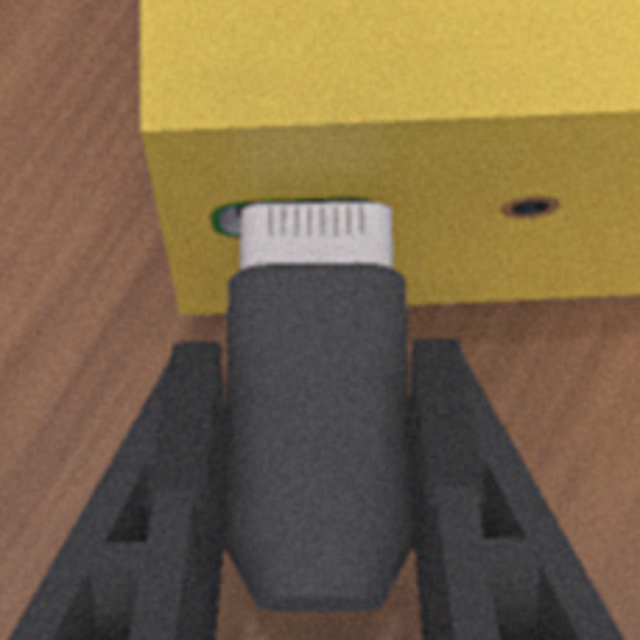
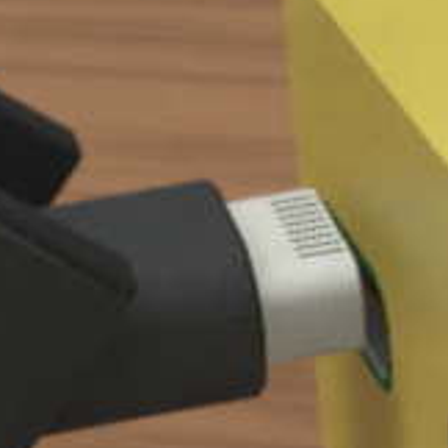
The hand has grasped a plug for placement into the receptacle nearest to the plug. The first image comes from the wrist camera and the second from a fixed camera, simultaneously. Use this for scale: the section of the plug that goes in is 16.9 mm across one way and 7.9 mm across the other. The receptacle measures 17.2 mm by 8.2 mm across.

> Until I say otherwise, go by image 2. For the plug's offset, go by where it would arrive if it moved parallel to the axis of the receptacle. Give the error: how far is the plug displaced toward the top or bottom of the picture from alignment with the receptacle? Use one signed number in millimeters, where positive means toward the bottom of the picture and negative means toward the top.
-2 mm
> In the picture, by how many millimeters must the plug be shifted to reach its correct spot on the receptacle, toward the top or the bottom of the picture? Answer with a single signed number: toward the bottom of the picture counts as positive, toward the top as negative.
+2 mm
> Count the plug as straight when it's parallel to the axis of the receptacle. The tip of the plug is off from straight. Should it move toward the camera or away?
away
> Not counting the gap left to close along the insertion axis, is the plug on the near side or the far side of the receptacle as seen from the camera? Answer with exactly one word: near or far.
near
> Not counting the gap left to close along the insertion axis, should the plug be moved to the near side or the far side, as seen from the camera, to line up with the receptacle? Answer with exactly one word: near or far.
far
